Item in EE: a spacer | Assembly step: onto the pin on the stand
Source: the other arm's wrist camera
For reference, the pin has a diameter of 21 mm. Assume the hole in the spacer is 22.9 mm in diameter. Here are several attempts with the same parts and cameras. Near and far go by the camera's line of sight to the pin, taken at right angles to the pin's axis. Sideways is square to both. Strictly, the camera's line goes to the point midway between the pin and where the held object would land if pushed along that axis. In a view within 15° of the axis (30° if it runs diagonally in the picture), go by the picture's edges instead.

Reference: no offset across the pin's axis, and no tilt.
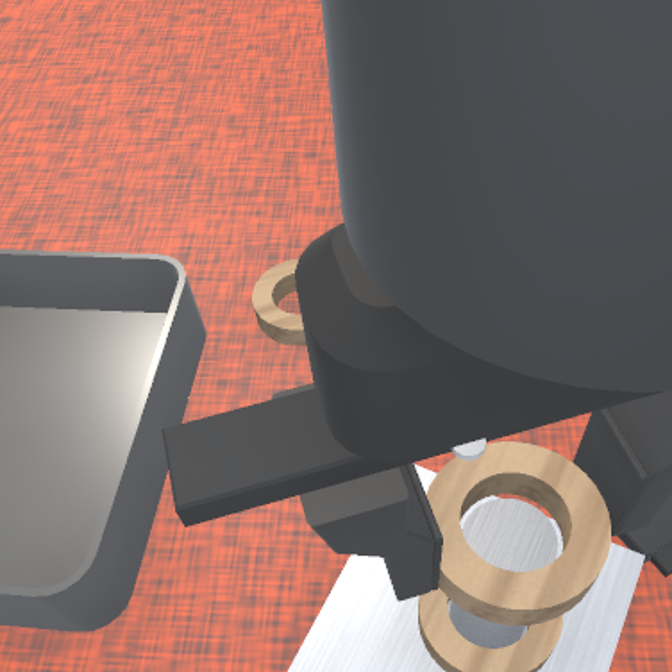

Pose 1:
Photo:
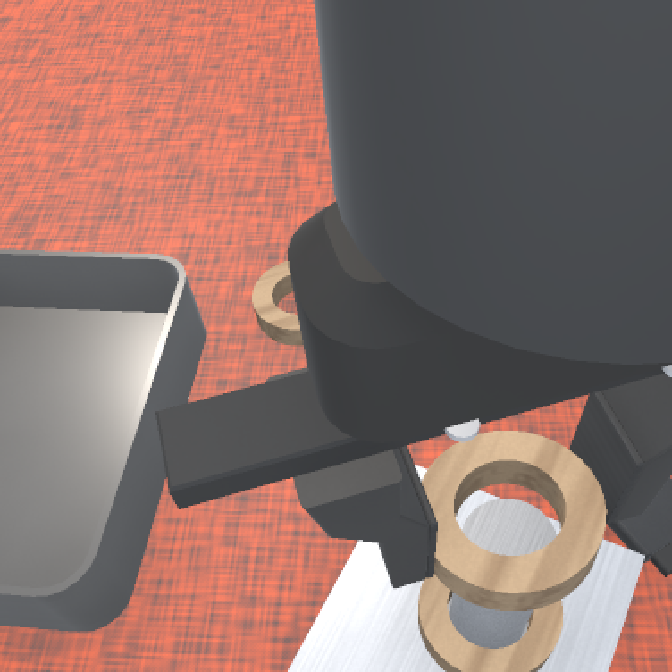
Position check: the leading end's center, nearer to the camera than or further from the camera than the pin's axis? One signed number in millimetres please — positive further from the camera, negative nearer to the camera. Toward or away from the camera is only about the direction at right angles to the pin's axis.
1.8
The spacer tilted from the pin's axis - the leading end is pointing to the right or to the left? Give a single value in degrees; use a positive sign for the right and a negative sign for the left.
5
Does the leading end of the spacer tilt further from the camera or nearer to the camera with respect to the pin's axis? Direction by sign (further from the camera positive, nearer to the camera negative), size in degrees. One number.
-1
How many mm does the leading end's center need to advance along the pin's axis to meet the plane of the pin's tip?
1.7 mm

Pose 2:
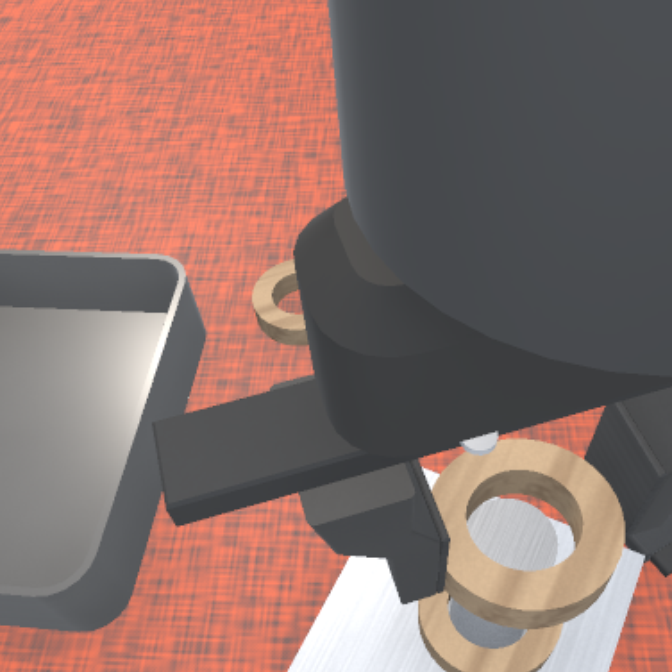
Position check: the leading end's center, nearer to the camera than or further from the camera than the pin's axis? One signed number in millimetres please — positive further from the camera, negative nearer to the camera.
-2.4
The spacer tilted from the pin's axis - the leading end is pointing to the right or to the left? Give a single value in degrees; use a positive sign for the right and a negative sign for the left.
2
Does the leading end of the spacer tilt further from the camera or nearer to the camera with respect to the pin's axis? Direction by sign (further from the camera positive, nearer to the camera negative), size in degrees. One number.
-2
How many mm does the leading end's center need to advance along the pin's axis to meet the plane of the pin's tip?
6.0 mm

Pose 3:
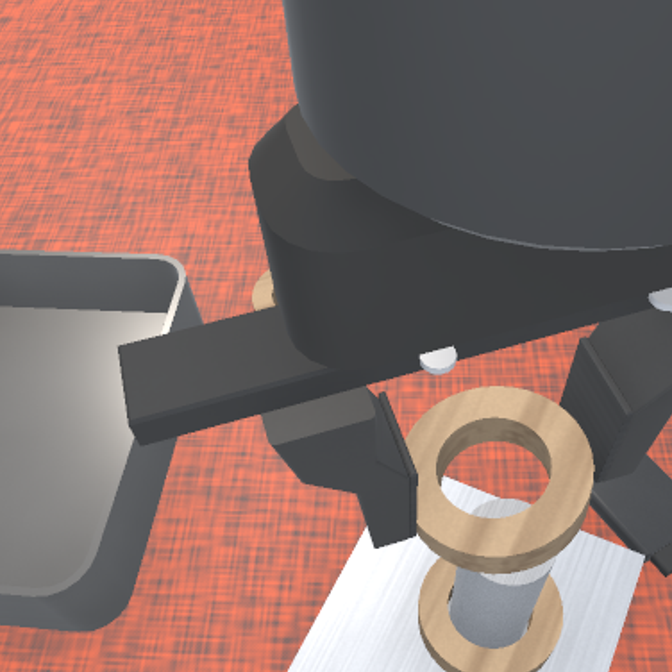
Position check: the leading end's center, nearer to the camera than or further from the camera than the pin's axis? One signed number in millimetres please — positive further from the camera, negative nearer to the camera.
5.8
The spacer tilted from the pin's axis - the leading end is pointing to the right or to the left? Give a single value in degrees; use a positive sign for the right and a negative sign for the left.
7
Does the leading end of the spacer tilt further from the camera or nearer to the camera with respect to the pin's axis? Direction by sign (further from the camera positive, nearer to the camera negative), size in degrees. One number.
5
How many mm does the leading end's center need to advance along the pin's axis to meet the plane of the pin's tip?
10.8 mm

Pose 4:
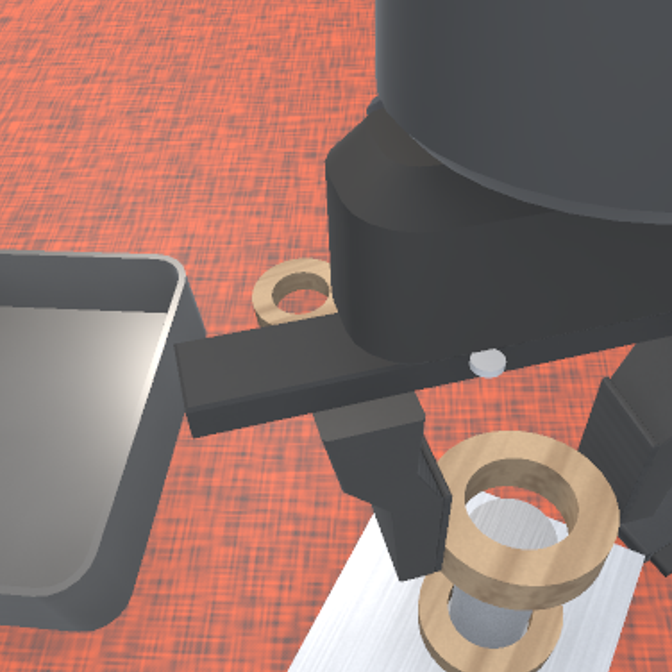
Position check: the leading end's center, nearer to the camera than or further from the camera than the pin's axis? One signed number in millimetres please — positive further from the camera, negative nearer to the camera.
0.1
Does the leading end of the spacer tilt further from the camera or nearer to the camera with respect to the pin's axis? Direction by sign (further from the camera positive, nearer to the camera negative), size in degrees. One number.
-9
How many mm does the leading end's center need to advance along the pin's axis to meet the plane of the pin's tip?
5.6 mm

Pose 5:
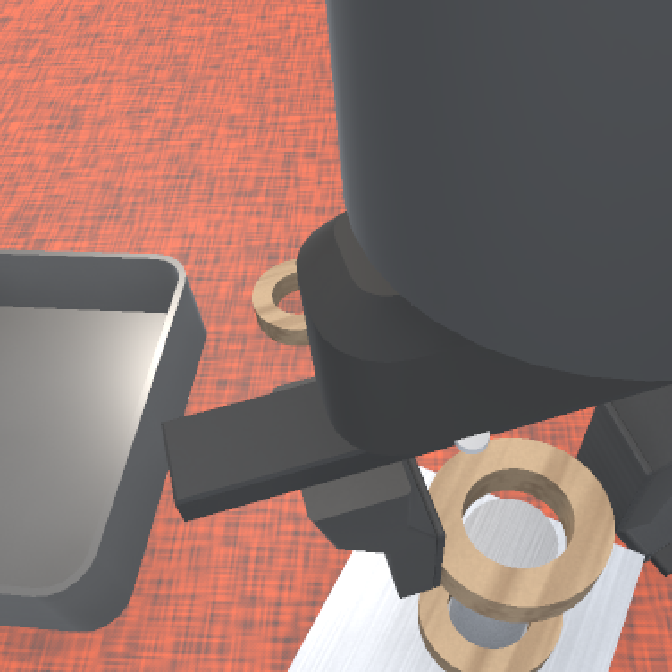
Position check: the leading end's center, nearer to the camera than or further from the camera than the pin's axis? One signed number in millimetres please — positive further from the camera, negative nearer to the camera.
0.2
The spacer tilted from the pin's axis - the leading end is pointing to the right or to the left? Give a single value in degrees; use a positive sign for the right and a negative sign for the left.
0
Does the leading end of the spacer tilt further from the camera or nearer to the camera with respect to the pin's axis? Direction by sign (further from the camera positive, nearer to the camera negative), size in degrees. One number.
0
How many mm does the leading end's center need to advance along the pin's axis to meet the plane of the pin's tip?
1.7 mm

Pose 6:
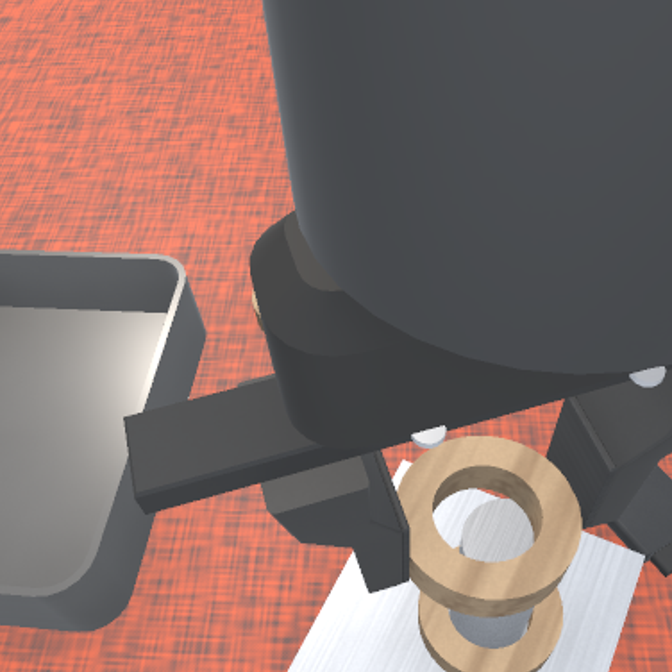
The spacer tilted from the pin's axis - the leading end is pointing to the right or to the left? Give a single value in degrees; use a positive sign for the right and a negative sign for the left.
-2
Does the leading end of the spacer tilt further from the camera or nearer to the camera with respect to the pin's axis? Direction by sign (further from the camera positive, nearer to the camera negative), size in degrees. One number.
-2
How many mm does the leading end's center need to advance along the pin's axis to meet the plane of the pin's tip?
1.1 mm

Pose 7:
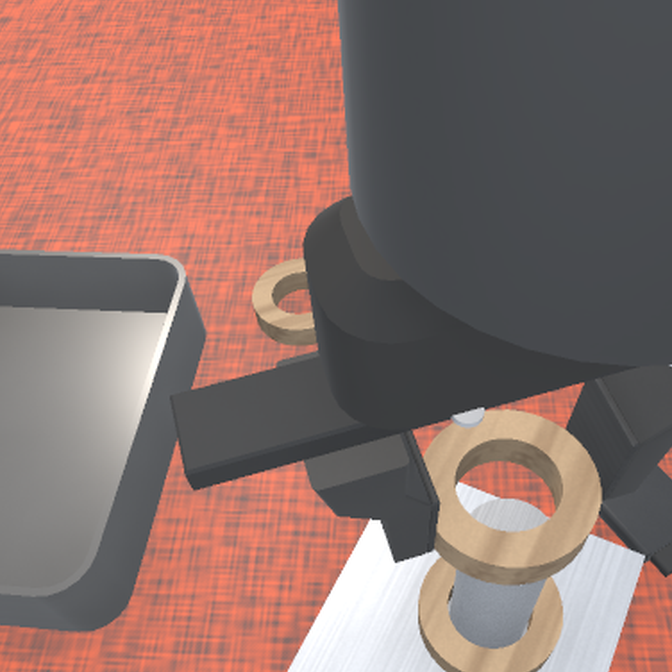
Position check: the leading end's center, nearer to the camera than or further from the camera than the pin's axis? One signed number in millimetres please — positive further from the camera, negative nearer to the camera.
8.1
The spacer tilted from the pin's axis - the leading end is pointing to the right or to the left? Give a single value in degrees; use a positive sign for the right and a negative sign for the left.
0
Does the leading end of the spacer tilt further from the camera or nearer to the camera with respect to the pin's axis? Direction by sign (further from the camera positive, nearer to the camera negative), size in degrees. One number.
0
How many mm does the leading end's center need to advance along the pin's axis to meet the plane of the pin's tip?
0.2 mm
